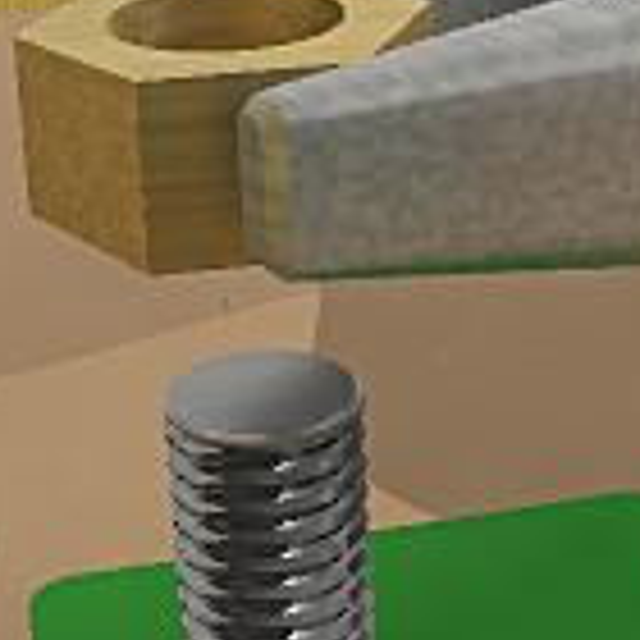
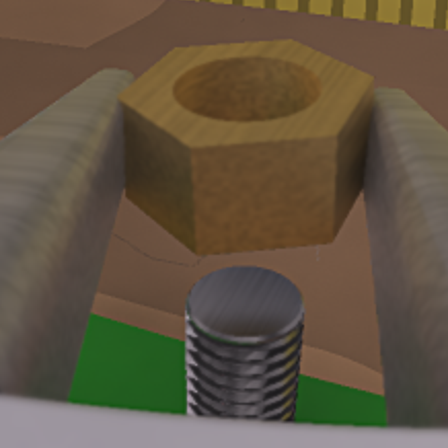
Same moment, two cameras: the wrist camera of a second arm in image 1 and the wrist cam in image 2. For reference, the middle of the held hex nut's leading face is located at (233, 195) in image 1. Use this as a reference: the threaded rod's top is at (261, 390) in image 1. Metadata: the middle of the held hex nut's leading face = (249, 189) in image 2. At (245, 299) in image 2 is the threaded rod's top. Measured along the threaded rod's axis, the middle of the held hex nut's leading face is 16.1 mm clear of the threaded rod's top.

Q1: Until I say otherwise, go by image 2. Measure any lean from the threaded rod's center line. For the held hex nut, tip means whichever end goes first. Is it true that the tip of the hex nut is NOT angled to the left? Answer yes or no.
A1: yes
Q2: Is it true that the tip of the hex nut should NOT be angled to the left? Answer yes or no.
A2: no
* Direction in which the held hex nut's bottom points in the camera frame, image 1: [0.00, 0.88, 0.47]
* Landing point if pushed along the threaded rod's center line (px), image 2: (245, 293)
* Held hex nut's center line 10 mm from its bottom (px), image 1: (227, 64)
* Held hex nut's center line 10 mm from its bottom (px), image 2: (247, 115)
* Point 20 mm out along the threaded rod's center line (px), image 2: (249, 167)
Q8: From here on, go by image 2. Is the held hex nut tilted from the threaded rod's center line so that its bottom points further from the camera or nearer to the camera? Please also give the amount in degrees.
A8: 0°
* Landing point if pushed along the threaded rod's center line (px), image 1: (246, 394)
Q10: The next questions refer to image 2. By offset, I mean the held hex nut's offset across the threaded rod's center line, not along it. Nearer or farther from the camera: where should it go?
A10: nearer
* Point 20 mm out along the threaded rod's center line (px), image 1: (245, 142)
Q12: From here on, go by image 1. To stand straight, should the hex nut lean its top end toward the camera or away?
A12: away
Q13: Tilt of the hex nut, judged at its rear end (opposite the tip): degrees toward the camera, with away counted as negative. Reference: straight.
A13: 2°
